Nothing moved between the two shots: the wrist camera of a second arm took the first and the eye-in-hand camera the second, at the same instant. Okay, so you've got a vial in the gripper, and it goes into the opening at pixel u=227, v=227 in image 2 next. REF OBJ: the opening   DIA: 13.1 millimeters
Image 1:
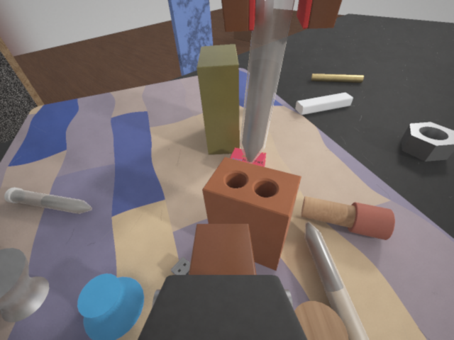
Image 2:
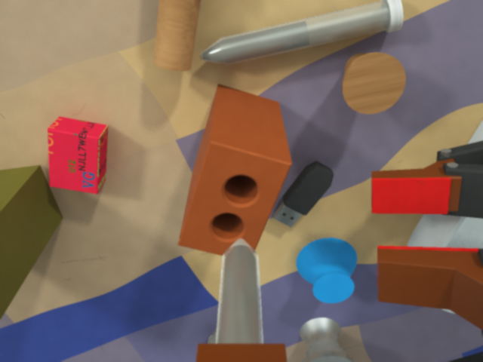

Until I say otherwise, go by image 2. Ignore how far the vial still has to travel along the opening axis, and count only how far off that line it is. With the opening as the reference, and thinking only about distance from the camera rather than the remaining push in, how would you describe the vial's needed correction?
Further from the camera
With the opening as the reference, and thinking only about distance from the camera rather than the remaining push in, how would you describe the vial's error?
Closer to the camera than the target
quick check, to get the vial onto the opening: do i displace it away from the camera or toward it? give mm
away from the camera, 8.3 mm
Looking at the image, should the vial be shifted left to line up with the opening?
Yes
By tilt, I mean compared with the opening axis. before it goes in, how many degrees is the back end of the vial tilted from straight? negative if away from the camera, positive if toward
+5°
